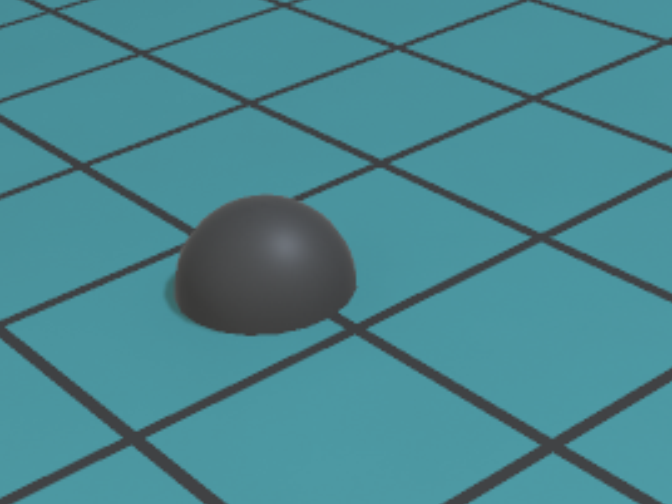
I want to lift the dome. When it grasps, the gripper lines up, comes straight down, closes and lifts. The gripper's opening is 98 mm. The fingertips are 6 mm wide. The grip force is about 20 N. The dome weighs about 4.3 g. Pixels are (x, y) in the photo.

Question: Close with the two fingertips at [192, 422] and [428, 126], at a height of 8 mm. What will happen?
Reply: It slips out as the fingers close.
